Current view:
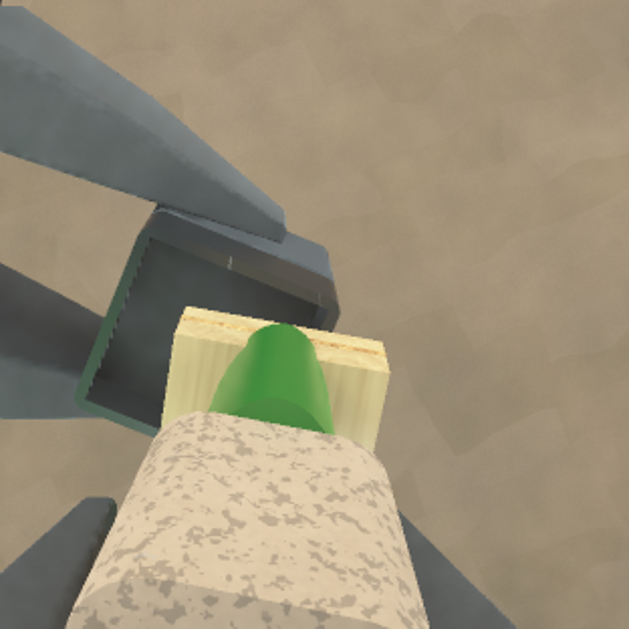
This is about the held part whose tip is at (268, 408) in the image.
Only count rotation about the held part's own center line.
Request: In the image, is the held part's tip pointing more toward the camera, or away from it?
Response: away
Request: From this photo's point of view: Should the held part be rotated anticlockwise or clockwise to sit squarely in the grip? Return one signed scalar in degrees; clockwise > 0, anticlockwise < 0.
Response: -7.4
